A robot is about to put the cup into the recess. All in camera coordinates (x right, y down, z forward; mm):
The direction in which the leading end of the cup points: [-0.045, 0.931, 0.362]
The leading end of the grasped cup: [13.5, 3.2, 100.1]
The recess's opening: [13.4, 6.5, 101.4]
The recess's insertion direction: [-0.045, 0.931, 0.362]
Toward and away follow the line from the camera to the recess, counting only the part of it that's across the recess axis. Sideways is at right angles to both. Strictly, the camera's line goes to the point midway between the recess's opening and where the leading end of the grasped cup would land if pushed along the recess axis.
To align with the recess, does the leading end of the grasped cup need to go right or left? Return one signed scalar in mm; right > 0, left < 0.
0.0
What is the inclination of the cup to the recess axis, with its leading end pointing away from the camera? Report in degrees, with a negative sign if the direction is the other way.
0
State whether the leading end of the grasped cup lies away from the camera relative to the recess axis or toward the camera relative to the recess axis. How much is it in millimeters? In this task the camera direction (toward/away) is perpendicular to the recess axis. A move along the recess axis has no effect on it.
0.0 mm
